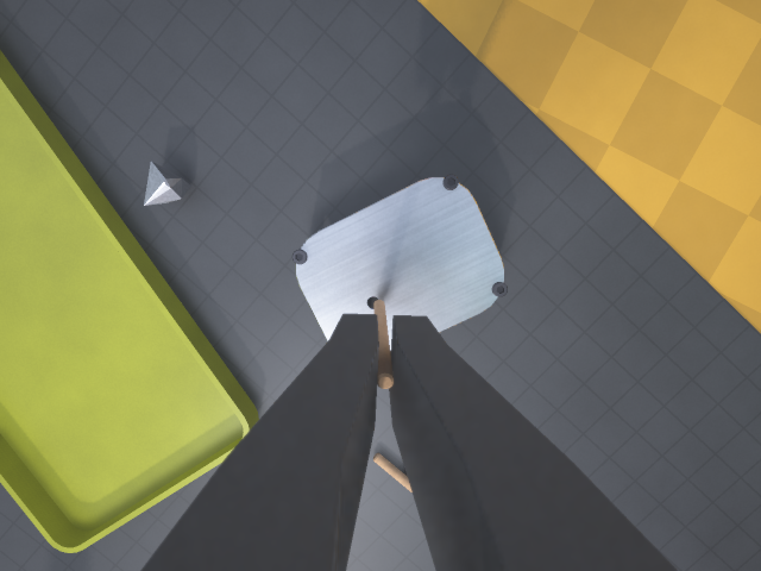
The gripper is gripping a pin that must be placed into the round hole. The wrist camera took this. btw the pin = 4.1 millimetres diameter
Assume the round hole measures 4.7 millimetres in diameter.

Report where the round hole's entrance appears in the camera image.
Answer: (373, 302)

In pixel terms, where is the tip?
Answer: (379, 304)

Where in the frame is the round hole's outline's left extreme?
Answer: (367, 302)

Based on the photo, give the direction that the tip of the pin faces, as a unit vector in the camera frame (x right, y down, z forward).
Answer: [-0.03, -0.27, 0.96]

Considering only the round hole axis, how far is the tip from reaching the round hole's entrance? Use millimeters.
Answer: Hard to tell from nearly end-on: about 0 to 13 mm. A look from the side would settle it.

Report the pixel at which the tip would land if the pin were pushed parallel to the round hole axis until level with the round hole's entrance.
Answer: (379, 303)

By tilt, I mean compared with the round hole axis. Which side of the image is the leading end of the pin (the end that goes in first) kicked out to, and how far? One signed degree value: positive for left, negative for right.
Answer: 3°

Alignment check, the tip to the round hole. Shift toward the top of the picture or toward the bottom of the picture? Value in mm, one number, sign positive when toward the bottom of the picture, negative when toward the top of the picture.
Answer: -0.2

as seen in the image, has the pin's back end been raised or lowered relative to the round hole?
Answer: it's been lowered.

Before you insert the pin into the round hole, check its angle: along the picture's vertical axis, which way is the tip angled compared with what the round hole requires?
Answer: Up
